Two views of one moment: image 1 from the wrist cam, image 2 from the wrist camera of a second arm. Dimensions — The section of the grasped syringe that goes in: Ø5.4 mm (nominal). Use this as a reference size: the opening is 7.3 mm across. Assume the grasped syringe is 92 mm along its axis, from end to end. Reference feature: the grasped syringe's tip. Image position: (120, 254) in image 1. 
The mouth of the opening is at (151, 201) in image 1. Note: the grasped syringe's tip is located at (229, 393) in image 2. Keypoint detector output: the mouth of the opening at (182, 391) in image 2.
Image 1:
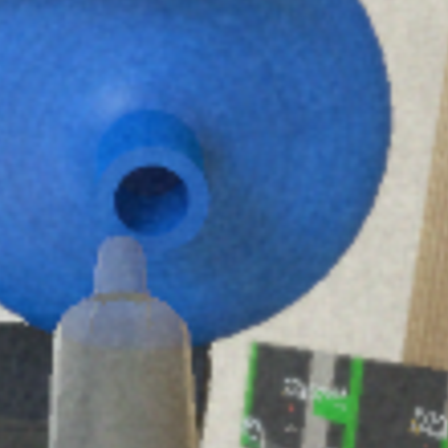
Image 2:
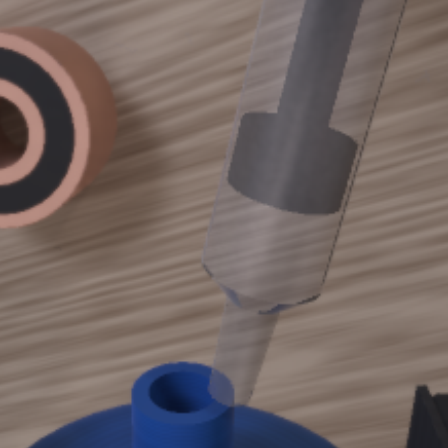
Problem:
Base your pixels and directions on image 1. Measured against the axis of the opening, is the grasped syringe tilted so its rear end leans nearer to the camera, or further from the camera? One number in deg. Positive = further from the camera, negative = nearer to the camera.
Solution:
+12

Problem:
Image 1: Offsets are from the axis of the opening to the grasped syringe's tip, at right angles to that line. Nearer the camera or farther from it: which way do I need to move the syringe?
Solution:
Nearer the camera.
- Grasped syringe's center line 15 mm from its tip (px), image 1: (121, 355)
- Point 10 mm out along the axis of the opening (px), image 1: (154, 242)
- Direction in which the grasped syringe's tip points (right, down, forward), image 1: [-0.01, -0.57, 0.82]
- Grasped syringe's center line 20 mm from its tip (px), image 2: (277, 211)
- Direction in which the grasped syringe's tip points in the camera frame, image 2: [-0.21, 0.94, 0.26]
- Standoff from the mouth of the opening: 1.8 mm
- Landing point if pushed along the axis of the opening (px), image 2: (228, 409)
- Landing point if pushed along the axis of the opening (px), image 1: (120, 246)
